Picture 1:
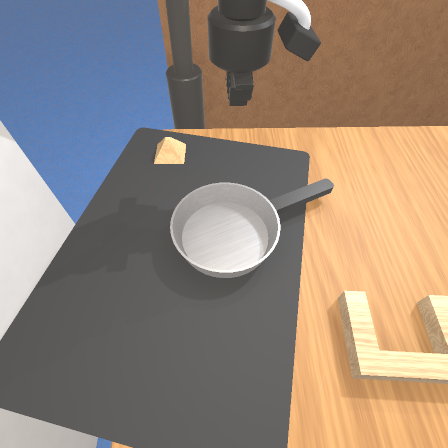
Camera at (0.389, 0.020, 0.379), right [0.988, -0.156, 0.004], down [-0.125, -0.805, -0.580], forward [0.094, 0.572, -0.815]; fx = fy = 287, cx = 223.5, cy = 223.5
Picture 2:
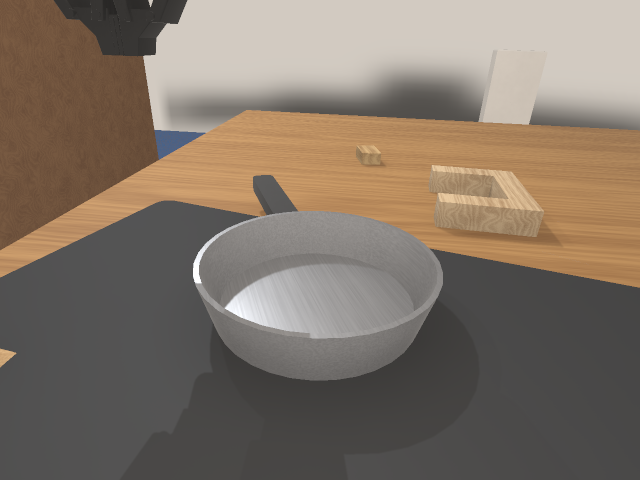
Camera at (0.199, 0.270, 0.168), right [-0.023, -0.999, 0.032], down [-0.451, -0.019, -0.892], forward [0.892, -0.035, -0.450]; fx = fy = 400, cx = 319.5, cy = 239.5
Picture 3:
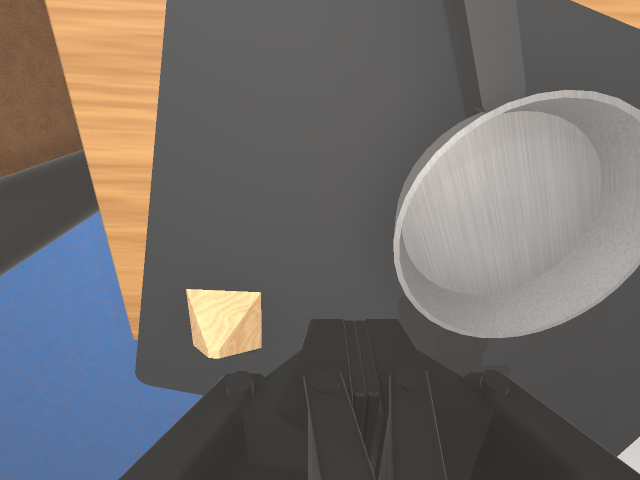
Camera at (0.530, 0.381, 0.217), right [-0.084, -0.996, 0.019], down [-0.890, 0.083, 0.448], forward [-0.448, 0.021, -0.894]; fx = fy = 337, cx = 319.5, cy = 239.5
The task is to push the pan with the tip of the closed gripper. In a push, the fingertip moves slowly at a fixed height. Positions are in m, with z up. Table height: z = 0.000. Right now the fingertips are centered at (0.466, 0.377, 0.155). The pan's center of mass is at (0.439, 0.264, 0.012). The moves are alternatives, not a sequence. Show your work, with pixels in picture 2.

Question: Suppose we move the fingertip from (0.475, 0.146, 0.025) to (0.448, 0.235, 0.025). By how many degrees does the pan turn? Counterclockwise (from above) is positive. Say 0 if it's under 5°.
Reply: Center of mass: (313, 283)
Path: (462, 246) to (354, 261)
The line of the push goes through the center of mass.
That leaves almost no lever to turn it.
Answer: 0

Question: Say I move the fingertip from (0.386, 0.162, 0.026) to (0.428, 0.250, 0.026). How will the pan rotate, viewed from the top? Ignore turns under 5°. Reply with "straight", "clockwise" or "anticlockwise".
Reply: Center of mass: (313, 283)
Path: (489, 316) to (334, 275)
Looking along the push, its line passes 0.003 m left of the center of mass.
That leaves almost no lever to turn it.
Answer: straight

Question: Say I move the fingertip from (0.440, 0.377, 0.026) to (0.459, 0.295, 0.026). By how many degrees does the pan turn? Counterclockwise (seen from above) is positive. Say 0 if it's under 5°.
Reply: Center of mass: (313, 283)
Path: (150, 263) to (272, 251)
Looking along the push, its line passes 0.027 m left of the center of mass.
Pushing on the left turns it clockwise.
Answer: -11
